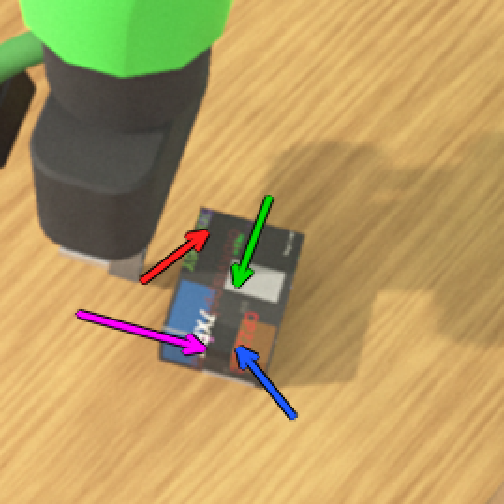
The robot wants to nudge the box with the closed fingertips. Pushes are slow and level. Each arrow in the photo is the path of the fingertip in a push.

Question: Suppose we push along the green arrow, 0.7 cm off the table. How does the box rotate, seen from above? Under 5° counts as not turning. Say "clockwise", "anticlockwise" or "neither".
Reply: neither
